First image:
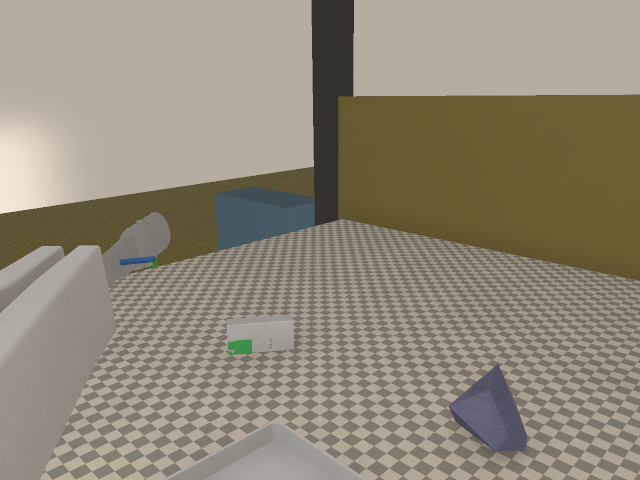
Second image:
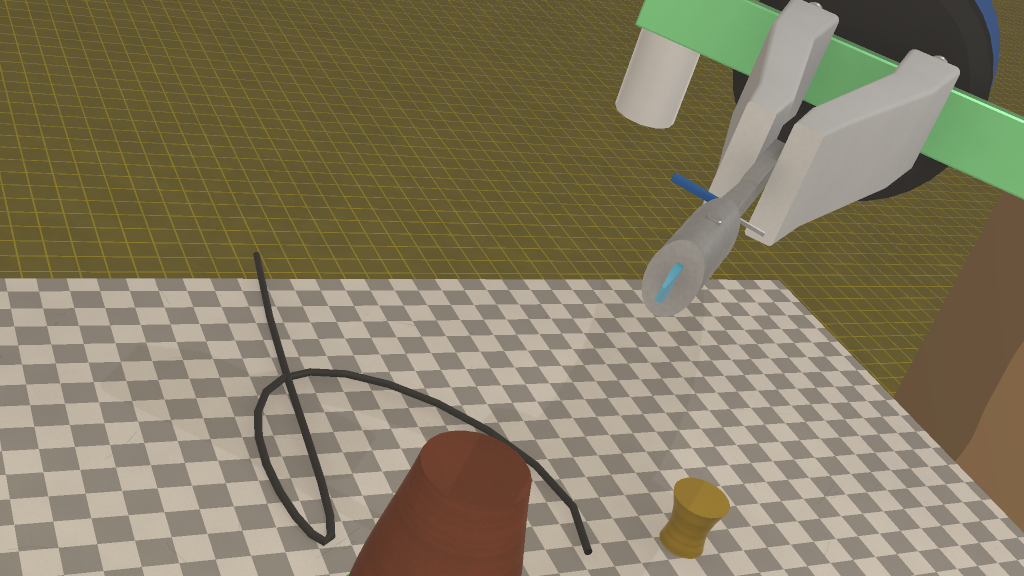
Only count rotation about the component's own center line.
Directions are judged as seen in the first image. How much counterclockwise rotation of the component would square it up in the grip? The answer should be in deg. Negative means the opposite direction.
-5.1
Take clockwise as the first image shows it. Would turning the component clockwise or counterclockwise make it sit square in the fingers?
Clockwise
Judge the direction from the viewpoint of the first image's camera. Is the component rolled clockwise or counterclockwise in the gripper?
Counterclockwise
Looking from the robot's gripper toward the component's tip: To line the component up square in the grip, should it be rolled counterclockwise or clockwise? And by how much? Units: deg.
Clockwise, 5.1°
